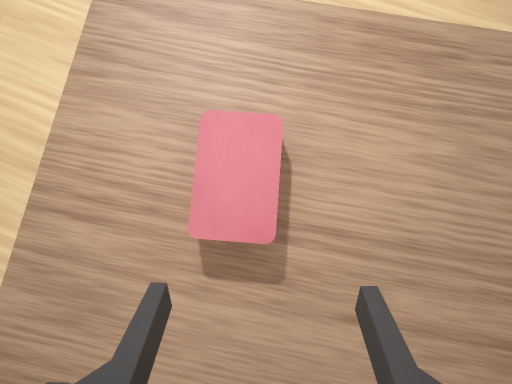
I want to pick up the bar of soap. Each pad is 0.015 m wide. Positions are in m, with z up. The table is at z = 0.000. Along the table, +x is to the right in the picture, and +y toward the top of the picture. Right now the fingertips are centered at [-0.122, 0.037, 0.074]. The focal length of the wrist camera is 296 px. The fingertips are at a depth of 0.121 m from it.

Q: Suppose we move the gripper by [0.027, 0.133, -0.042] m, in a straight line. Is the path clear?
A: Yes

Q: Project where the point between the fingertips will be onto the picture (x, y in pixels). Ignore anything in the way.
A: [306, 60]

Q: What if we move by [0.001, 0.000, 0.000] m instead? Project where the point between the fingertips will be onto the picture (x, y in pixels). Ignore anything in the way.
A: [265, 296]

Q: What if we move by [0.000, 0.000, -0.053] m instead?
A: [262, 279]

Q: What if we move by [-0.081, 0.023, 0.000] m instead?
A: [73, 241]
